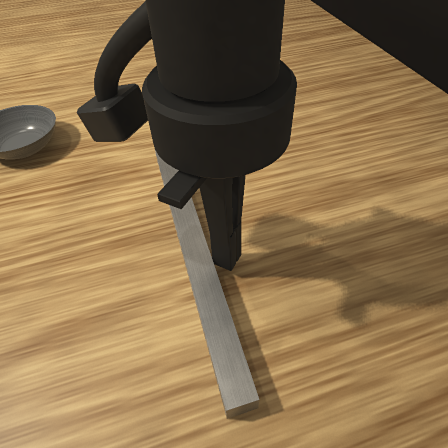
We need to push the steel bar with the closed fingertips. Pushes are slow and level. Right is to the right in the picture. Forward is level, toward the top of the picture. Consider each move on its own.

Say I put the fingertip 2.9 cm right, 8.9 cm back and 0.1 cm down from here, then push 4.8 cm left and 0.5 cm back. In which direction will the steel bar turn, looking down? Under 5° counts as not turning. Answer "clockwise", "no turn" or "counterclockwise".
clockwise

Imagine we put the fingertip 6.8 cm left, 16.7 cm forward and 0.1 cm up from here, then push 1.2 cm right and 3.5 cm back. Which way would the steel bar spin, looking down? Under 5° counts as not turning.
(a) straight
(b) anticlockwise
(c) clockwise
a

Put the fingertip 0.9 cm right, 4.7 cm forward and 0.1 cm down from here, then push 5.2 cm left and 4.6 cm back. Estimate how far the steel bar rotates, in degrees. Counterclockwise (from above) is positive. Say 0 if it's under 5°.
0

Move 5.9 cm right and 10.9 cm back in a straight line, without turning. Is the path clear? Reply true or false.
true
